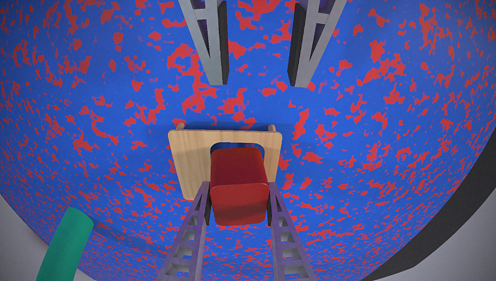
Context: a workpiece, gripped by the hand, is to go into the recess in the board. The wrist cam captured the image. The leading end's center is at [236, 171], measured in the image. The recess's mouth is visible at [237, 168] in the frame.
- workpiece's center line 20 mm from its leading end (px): [238, 192]
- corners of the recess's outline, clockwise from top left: [209, 141], [265, 143], [260, 189], [214, 188]
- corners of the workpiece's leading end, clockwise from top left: [210, 148], [261, 146], [258, 189], [215, 191]
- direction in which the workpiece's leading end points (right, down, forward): [-0.10, -0.59, 0.80]
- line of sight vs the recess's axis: 44 degrees
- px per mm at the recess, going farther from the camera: 1.0
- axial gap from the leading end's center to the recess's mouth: 0.0029 m
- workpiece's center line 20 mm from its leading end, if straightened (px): [235, 192]
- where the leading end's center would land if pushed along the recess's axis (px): [236, 168]
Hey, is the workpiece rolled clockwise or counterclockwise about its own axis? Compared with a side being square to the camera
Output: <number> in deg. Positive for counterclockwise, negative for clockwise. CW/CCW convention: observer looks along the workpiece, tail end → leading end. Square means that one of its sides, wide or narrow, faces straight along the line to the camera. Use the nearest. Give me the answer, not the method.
-3
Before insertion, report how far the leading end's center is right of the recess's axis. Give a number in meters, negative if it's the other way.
-0.0003
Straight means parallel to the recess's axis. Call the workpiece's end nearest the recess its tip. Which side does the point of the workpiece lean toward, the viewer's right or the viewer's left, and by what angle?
The viewer's left, 6°
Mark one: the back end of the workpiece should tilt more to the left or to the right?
left
